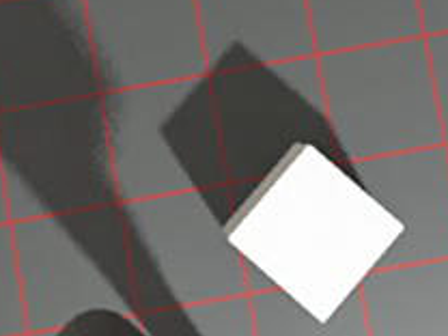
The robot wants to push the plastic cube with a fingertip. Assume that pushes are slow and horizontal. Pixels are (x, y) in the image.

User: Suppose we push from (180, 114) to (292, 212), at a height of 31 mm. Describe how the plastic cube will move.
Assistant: It slides along with almost no turn.
